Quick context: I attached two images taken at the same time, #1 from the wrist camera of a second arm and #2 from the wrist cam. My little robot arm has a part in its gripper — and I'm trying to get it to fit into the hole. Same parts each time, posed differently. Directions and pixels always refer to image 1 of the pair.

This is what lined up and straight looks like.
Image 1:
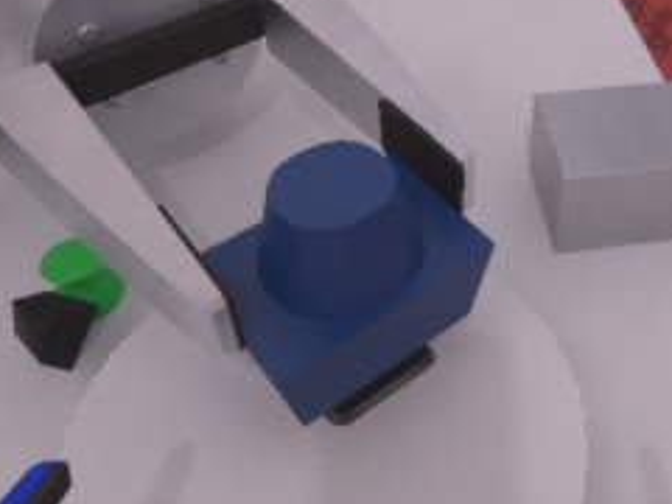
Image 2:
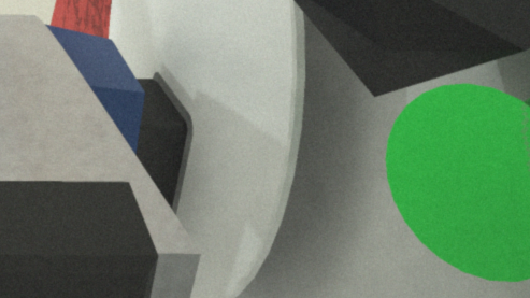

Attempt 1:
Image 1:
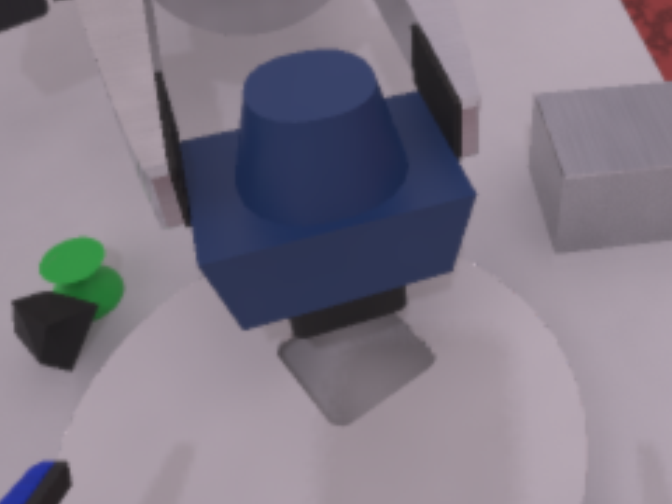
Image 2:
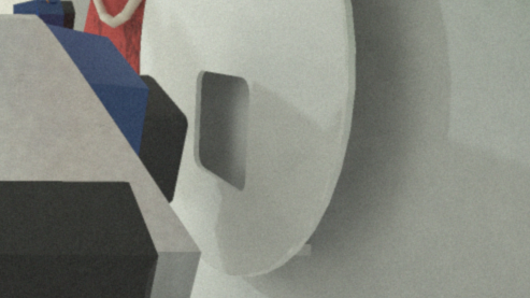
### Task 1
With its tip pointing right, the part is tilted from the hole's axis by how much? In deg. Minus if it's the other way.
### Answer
0
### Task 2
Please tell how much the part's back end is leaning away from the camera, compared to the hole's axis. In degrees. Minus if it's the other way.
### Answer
3
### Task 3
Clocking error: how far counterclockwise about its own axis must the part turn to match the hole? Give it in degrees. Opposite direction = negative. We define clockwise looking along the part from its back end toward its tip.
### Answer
20
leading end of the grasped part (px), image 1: (340, 285)
